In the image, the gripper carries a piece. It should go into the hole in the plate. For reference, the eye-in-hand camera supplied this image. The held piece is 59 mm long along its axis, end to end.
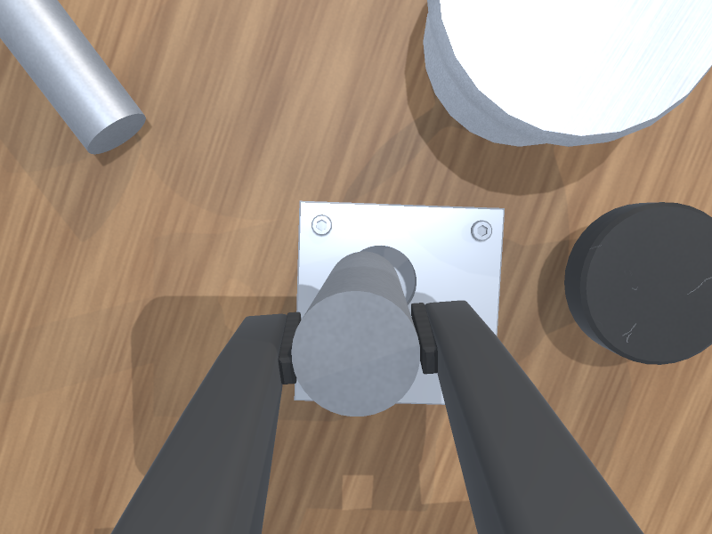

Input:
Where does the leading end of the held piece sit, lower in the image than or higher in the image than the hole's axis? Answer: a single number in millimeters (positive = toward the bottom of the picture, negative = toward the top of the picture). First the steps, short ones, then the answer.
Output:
Tip at [363, 287], hole at [379, 282]
Gap along the axis ≈ 2.4 mm
Pushed straight in, it lands at [363, 285]
Its miss has a component of 3.6 px toward the bottom of the picture
Scale that way ≈ 4.14 px/mm
Offset = 3.6 / 4.14 = 0.9 mm
So: +0.9

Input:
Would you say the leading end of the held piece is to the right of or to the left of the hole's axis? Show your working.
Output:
Tip at [363, 287], hole at [379, 282]
Gap along the axis ≈ 2.4 mm
Pushed straight in, it lands at [363, 285]
Its miss has a component of 16.3 px to the left
Scale that way ≈ 4.17 px/mm
Offset = 16.3 / 4.17 = 3.9 mm
So: left

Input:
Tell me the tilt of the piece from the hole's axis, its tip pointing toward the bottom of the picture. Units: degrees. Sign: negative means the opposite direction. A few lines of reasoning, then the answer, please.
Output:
Tip at [363, 287]
50 mm back along its center line: [357, 337]
If it were straight, that would be at [374, 331]
The difference has a component of 6.5 px toward the bottom of the picture
At about 6.67 px/mm, that's 6.5 / 6.67 = 1.0 mm
Its back end leans asin(1.0 / 50) = 1° that way, so its tip points toward the top of the picture
So: -1

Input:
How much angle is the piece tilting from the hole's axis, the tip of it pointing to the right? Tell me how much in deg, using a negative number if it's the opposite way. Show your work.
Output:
Tip at [363, 287]
50 mm back along its center line: [357, 337]
If it were straight, that would be at [374, 331]
The difference has a component of 16.4 px to the left
At about 6.78 px/mm, that's 16.4 / 6.78 = 2.4 mm
Its back end leans asin(2.4 / 50) = 3° that way, so its tip points to the right
So: +3

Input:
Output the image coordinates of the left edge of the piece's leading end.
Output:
[328, 287]

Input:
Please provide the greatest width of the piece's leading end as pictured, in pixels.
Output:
72 px

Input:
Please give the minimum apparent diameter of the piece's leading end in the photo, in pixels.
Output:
70 px

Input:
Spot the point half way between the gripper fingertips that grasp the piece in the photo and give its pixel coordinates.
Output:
[356, 318]

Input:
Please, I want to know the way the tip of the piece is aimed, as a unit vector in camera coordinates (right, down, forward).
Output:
[0.03, -0.11, 0.99]

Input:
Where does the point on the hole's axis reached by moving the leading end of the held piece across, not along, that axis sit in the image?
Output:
[380, 283]

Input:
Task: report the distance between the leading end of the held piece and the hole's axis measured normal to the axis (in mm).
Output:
4.0 mm
